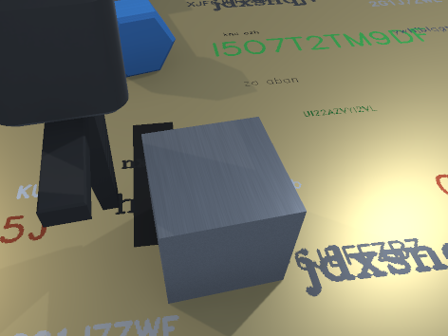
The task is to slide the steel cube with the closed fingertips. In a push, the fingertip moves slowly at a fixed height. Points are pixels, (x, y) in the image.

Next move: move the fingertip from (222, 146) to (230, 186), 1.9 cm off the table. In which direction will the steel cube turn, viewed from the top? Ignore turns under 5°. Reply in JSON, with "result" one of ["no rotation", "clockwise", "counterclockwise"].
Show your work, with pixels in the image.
In the image, it goes mostly down.
The center of mass is at (214, 208). Projected to the push's height, it's at (213, 219).
The push's line passes right of the center of mass.
Pushing down, right of the center of mass, turns it clockwise.
Answer: {"result": "clockwise"}
